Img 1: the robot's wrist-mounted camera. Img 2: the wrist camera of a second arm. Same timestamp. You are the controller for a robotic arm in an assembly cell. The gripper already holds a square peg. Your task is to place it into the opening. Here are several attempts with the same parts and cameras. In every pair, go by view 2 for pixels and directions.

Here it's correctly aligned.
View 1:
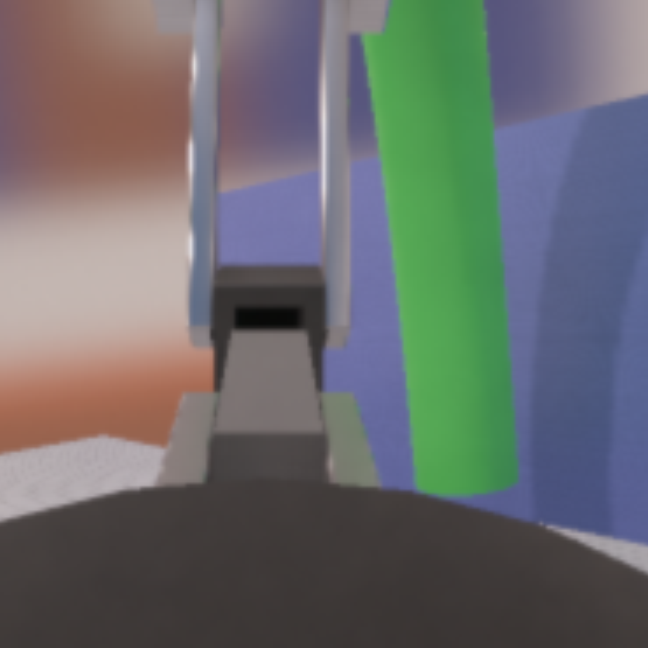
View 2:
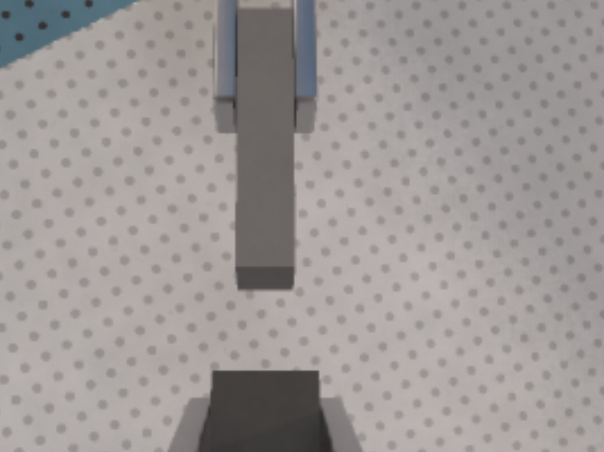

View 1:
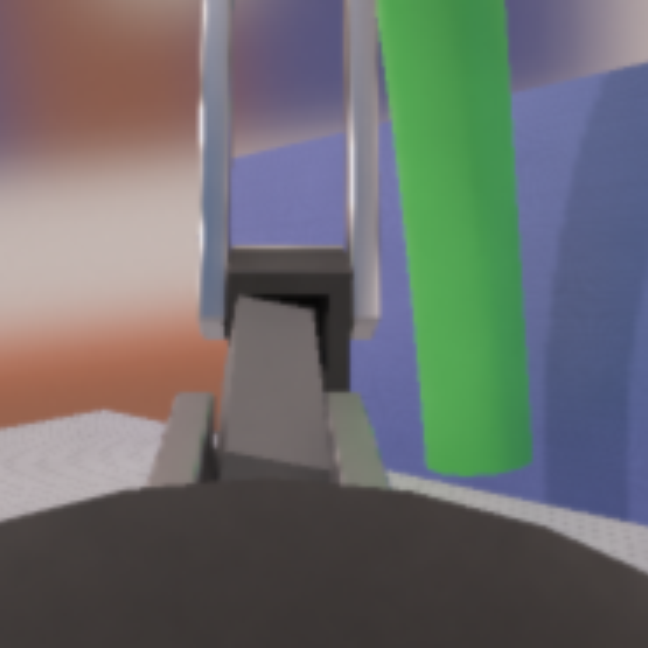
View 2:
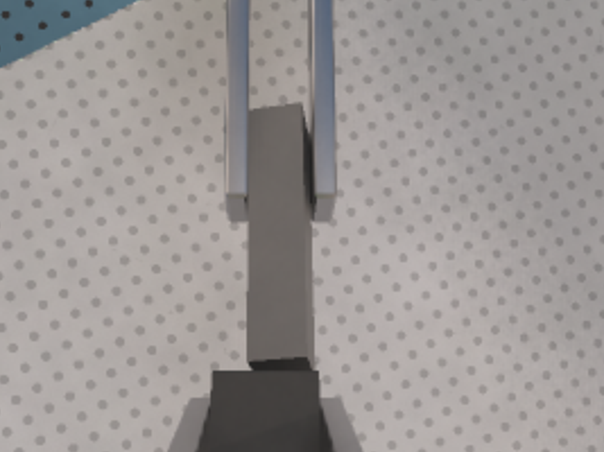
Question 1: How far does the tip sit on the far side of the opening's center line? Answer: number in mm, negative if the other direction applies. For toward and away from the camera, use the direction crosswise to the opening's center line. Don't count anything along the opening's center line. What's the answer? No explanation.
0
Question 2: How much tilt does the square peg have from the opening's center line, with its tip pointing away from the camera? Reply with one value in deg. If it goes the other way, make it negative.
-6
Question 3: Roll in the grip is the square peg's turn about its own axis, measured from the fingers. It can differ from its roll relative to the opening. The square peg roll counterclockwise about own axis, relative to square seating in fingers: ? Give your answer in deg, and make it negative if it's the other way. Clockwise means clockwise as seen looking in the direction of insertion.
-11
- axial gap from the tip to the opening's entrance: 4 mm

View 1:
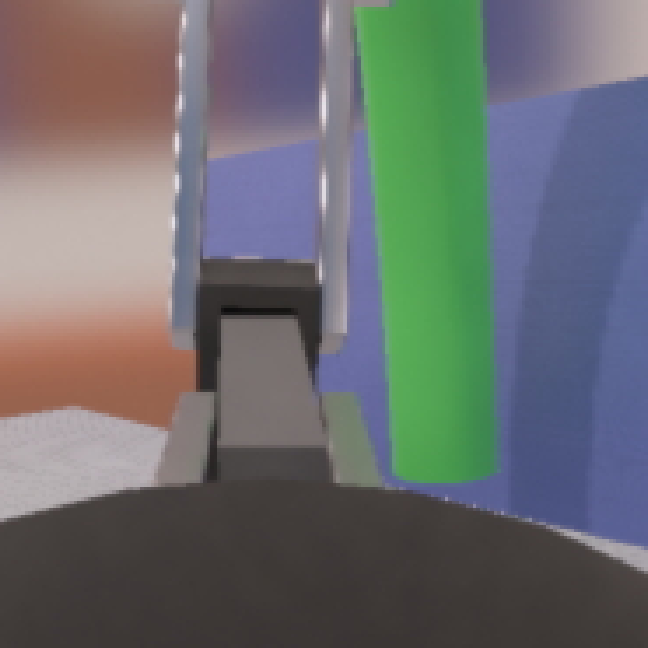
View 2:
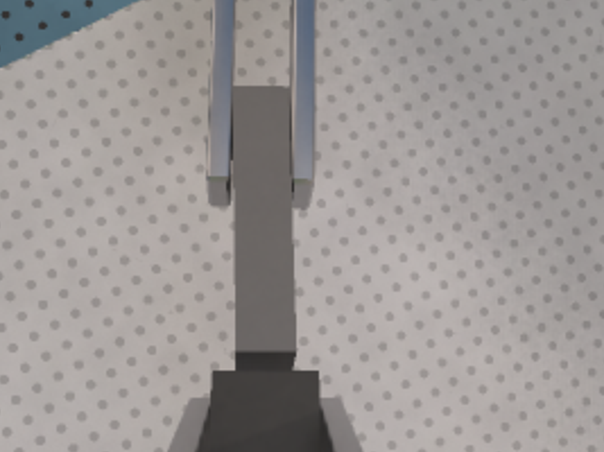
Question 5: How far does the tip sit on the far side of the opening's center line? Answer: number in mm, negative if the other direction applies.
0
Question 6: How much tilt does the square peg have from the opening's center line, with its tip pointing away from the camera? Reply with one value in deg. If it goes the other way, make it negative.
-2
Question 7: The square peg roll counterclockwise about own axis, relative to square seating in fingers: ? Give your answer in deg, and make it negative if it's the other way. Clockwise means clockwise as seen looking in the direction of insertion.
0
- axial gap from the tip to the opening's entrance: 6 mm

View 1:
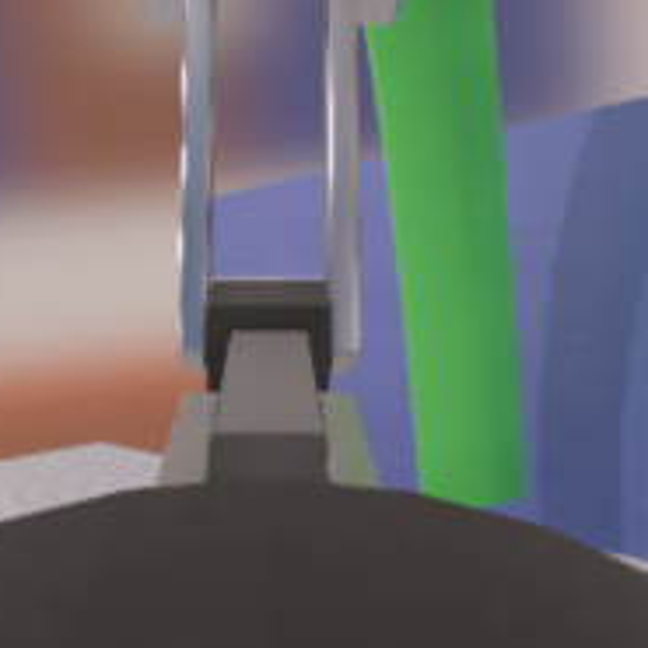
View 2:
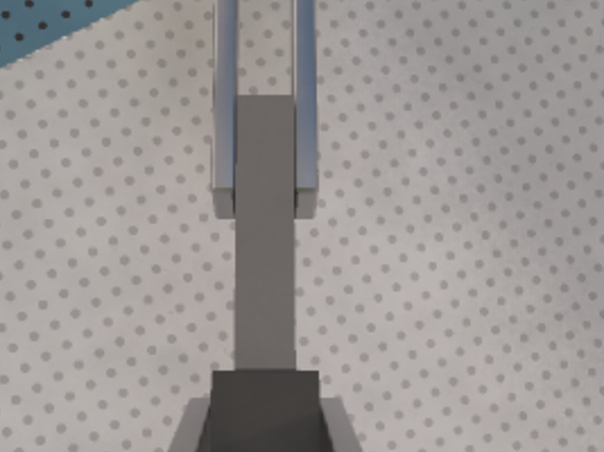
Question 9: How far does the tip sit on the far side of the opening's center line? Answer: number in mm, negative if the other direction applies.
0
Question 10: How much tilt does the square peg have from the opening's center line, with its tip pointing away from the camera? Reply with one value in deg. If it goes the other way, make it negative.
0
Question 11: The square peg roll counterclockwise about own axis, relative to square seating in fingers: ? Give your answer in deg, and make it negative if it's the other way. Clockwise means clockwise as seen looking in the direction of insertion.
0
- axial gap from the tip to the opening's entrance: 2 mm
